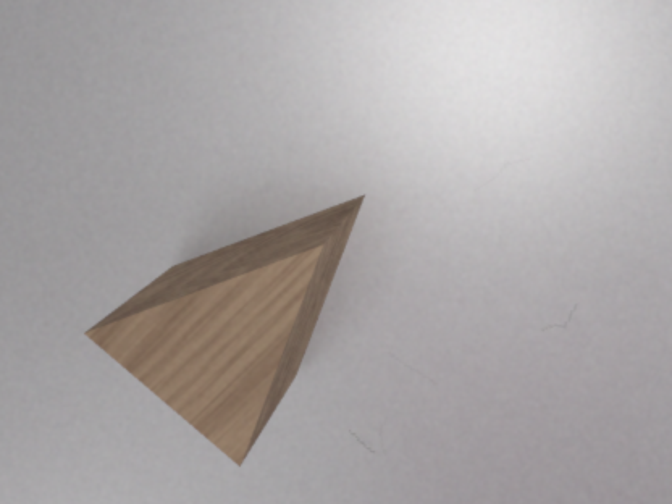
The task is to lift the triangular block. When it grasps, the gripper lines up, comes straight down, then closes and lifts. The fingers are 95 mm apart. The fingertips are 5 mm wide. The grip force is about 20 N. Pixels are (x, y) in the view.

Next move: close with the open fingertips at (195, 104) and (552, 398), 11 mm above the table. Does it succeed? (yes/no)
yes
